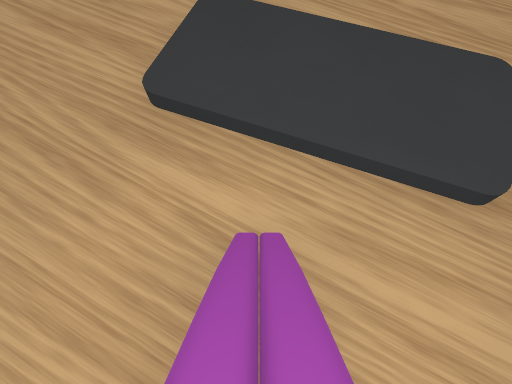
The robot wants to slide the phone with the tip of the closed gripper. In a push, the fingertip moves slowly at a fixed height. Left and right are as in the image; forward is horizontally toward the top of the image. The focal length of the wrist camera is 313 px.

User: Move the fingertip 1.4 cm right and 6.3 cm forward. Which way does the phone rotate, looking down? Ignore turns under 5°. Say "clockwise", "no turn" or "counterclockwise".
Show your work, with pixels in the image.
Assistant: The push goes from (258, 251) to (293, 94).
In the image, it goes mostly up.
The center of mass is at (326, 82).
The push's line passes left of the center of mass.
Pushing up, left of the center of mass, turns it clockwise.
Answer: clockwise
